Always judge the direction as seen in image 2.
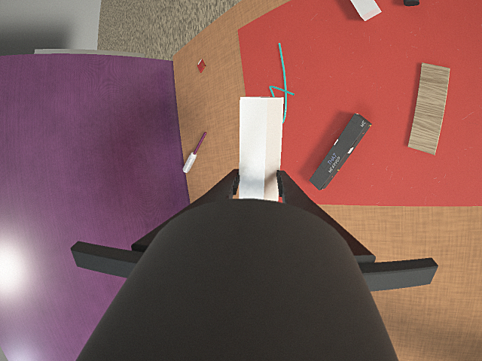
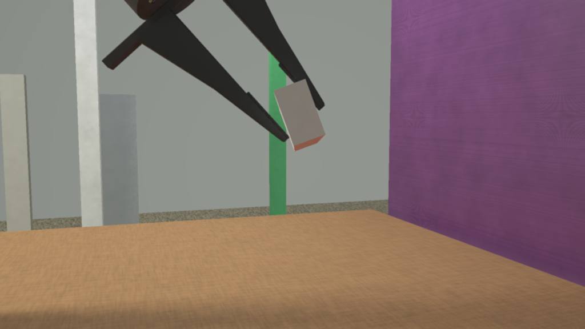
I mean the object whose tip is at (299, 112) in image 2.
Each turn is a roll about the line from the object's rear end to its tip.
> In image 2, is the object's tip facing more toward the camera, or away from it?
Toward
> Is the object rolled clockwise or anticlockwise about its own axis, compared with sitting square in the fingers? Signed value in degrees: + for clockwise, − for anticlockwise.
+22
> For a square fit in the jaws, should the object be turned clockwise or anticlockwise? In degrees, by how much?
Anticlockwise, 22 deg
